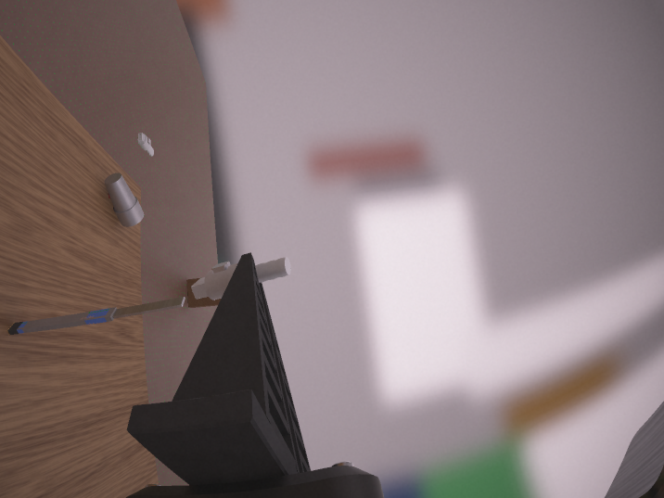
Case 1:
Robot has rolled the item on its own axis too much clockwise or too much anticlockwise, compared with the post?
clockwise
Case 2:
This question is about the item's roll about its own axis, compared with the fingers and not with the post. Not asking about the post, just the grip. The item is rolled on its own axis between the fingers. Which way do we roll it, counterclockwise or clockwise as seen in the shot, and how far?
Counterclockwise, 19°
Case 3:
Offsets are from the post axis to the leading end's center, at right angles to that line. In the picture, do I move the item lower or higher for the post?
Move it lower in the picture.
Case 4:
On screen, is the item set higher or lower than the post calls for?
higher
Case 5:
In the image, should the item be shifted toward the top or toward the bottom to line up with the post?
Toward the bottom
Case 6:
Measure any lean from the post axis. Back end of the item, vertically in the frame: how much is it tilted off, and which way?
2°, up
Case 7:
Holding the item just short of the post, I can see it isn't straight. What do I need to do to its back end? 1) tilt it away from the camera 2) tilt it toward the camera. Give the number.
1
